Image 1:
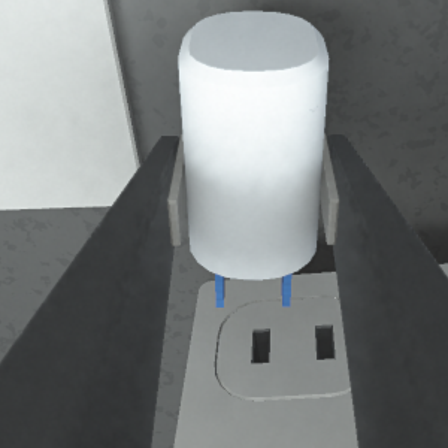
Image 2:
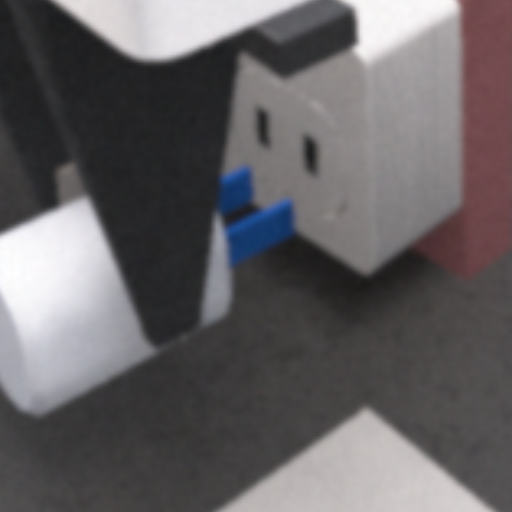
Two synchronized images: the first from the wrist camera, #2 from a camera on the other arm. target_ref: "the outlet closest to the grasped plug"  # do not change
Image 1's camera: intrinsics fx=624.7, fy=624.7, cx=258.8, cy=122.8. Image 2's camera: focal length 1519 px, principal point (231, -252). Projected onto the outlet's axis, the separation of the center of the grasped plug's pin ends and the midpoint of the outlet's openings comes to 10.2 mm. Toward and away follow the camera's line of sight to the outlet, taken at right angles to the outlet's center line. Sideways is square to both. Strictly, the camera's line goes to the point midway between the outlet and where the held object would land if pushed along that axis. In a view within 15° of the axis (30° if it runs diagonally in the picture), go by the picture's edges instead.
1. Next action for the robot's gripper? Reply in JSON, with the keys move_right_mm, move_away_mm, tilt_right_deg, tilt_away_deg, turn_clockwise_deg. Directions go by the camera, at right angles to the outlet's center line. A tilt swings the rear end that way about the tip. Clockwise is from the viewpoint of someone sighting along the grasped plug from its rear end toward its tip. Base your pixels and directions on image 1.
{"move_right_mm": 6.1, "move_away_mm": -4.2, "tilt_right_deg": -8, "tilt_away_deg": 0, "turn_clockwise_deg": 3}
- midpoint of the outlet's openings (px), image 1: (292, 343)
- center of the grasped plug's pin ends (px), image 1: (253, 296)
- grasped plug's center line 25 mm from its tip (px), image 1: (253, 192)
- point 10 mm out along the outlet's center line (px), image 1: (287, 307)
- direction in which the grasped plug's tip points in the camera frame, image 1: [-0.01, 0.87, 0.49]
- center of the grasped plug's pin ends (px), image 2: (272, 197)
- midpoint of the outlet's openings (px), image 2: (286, 141)
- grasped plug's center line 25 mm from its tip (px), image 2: (152, 258)
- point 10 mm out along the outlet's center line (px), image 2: (246, 165)
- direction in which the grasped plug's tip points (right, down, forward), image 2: [0.82, -0.26, 0.50]
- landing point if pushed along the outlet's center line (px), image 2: (312, 171)
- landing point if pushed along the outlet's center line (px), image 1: (259, 332)
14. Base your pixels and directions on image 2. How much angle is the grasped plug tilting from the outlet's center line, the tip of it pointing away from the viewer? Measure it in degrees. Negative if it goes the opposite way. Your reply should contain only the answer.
-6
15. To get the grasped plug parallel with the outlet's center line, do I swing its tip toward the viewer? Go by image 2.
no
